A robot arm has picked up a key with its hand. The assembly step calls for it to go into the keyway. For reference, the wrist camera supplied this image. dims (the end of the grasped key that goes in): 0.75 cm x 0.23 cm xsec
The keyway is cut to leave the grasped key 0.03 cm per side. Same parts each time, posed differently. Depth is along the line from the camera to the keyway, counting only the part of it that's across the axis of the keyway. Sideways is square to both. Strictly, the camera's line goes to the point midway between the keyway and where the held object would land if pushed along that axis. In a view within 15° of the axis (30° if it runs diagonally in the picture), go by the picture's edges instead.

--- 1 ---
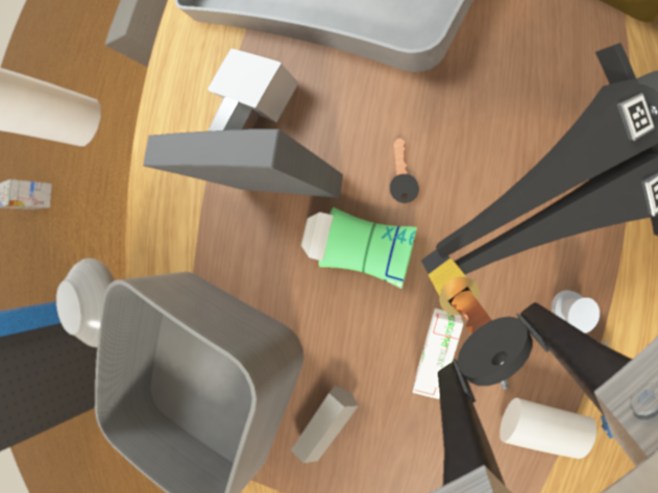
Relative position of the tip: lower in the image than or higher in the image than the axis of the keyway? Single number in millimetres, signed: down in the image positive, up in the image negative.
0.0

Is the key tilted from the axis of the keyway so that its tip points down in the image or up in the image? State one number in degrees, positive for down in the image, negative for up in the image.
0

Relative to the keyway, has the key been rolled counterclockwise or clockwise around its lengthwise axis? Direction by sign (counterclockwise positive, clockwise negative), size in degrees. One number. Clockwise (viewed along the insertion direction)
0

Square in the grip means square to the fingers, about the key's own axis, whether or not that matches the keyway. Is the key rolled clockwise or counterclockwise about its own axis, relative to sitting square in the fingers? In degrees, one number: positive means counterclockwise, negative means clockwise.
0

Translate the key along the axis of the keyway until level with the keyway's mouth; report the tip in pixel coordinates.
(459, 296)

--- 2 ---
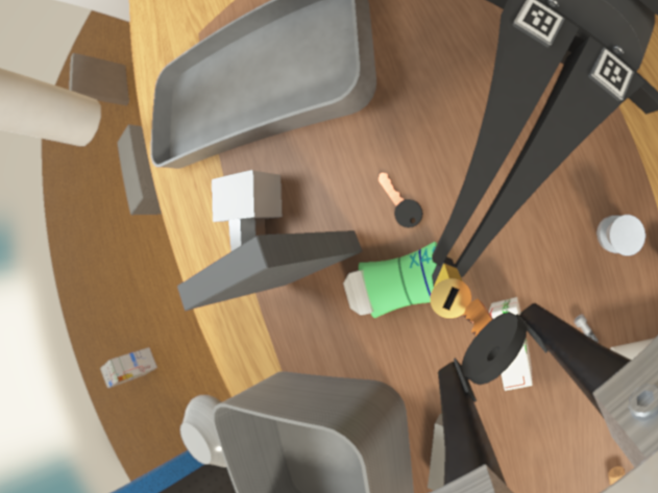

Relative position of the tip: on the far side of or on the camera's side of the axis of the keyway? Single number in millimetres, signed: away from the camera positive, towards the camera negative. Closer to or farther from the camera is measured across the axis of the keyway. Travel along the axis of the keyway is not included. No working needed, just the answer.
5.1

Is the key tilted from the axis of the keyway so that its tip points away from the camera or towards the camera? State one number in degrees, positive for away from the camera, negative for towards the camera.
2

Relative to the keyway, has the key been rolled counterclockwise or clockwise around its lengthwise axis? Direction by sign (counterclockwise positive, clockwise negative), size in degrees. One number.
-17

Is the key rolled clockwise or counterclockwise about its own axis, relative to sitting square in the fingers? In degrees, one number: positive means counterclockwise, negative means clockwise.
14

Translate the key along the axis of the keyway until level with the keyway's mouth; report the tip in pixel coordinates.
(470, 306)

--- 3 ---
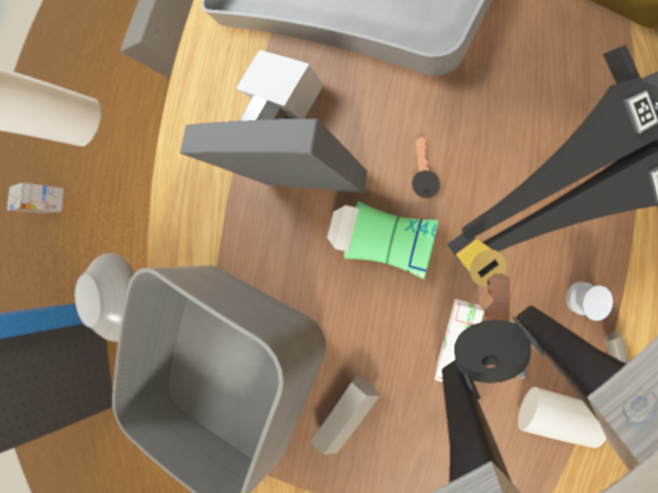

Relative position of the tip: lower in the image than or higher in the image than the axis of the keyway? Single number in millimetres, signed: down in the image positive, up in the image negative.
-1.0

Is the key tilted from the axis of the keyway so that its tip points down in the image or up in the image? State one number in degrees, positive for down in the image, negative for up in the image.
-15

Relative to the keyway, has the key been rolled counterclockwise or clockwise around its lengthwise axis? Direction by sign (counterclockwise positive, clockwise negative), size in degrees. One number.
-26

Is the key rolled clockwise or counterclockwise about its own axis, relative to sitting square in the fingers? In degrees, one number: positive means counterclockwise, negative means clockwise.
-26

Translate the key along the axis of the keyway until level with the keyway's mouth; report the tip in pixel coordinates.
(486, 265)

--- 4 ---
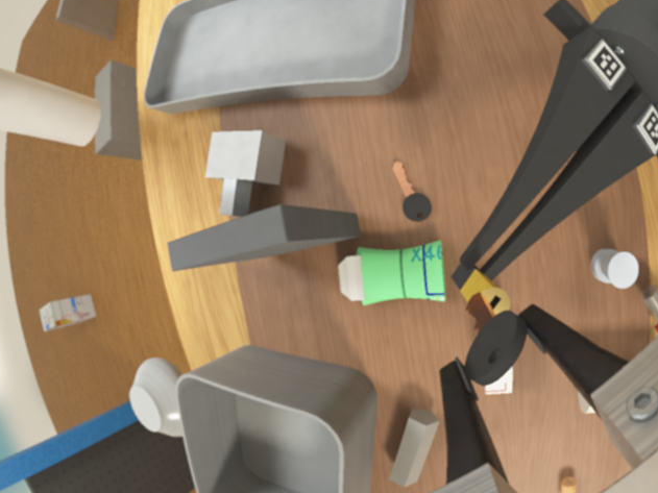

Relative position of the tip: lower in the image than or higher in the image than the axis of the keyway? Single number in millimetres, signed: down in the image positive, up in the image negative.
-3.1

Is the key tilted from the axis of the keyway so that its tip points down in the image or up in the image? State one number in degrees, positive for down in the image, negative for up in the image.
1

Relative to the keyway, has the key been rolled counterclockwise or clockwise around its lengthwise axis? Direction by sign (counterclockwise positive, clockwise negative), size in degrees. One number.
-1

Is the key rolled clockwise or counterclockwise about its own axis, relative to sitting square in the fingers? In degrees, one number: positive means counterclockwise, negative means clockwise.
19

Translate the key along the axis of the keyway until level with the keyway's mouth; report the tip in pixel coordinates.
(472, 297)

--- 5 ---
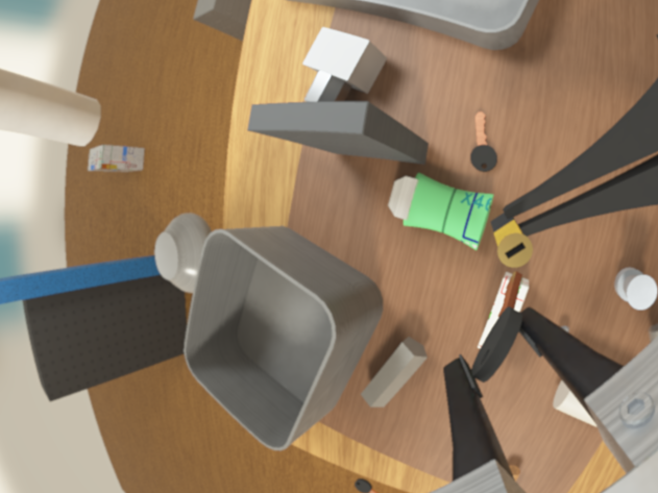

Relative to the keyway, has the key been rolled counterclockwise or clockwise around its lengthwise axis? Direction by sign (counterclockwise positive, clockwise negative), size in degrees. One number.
32

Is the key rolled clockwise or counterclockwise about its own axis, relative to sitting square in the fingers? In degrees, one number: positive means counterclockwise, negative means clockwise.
30

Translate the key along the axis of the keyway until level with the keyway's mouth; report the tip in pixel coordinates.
(507, 253)

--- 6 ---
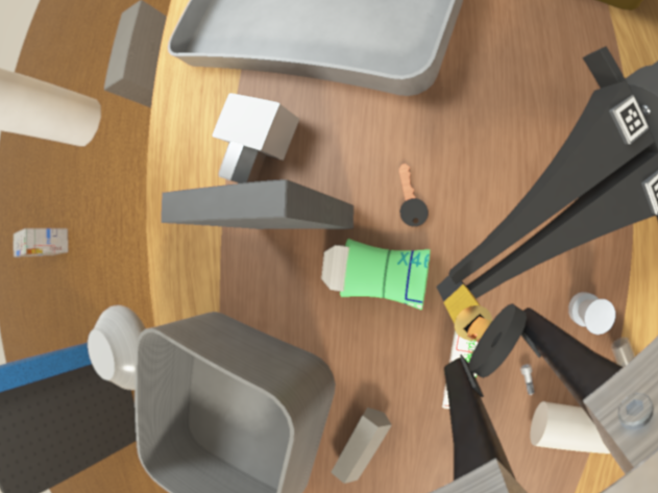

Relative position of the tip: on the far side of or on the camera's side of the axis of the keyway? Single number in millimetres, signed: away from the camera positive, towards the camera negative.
-1.3

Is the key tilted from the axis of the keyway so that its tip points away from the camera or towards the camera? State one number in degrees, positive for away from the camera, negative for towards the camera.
21

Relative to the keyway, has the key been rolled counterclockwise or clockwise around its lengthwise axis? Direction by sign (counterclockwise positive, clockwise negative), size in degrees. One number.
12

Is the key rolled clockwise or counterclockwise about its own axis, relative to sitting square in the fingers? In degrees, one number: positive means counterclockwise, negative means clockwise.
21

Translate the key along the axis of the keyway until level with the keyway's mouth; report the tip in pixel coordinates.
(470, 321)

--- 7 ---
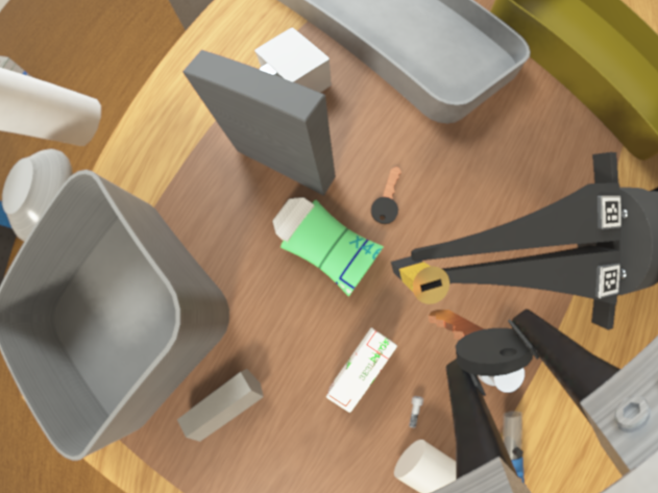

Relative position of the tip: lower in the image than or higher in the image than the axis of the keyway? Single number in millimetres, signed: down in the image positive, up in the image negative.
6.5

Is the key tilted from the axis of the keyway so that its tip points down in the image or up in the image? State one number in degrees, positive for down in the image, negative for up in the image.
2

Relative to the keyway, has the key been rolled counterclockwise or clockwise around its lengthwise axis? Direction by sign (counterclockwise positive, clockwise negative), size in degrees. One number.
-5

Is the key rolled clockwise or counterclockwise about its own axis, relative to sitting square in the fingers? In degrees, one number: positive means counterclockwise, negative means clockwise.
-30

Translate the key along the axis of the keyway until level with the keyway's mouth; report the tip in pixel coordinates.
(424, 303)

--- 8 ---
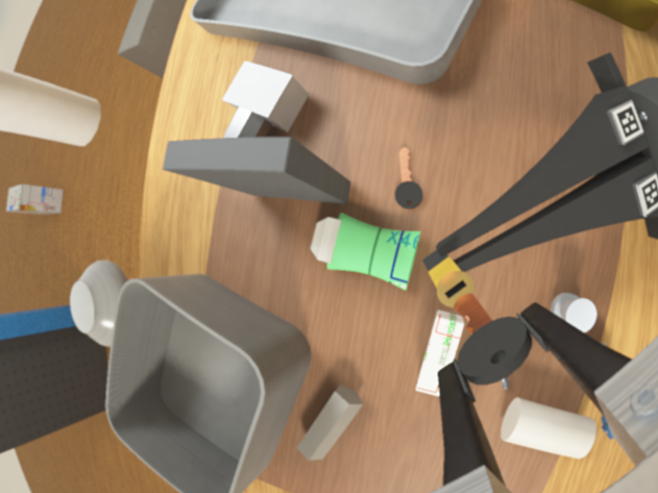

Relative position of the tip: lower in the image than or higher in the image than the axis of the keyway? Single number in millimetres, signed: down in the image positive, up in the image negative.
0.0

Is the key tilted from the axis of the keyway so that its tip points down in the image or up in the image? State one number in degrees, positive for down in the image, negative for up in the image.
0

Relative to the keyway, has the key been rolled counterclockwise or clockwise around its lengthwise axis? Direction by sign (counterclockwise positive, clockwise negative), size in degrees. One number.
0

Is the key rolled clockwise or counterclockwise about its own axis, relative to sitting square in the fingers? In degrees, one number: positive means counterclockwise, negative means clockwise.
0

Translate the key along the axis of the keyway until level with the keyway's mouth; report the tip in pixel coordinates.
(455, 289)
